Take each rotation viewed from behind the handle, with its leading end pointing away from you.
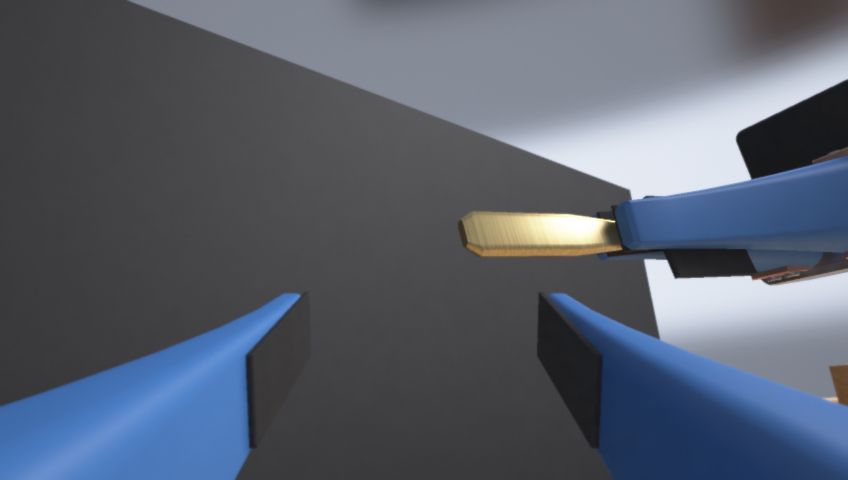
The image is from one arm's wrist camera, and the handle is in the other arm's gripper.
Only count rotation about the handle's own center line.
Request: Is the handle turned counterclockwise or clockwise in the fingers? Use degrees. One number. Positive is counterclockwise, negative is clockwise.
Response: -12
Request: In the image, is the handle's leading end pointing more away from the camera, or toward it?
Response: Toward
